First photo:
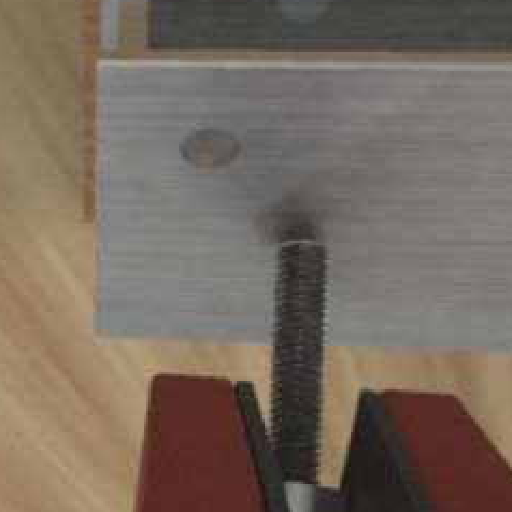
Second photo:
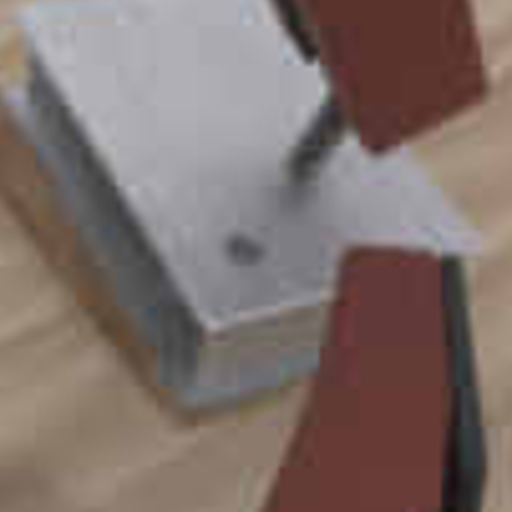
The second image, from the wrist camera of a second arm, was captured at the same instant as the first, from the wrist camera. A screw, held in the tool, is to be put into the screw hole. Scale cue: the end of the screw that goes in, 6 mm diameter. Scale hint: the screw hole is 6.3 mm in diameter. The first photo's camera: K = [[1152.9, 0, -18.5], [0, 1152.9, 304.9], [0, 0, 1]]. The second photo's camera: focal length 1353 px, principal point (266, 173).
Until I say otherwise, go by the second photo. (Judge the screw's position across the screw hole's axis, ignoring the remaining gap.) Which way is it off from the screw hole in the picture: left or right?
Right
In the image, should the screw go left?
Yes
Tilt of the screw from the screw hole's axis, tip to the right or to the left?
Left
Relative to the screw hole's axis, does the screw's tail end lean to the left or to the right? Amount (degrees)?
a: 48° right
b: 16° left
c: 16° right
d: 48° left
c
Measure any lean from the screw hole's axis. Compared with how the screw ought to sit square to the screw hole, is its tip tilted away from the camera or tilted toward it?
Toward it
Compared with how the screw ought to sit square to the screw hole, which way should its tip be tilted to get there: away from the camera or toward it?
Away from the camera
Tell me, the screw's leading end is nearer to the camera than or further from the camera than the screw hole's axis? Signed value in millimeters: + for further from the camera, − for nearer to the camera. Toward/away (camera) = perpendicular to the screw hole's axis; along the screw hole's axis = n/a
19.1
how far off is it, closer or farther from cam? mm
farther, 19.1 mm
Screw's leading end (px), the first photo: (303, 248)
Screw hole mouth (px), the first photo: (210, 148)
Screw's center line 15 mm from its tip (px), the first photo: (297, 376)
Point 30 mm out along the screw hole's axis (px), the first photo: (215, 401)
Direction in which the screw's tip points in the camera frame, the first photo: [0.11, -0.96, 0.26]
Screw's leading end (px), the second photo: (297, 172)
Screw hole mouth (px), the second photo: (245, 249)
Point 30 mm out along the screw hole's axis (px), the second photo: (287, 97)
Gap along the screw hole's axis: 1.0 mm
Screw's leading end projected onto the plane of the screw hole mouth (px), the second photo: (295, 176)
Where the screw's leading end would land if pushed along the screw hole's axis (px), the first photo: (302, 241)
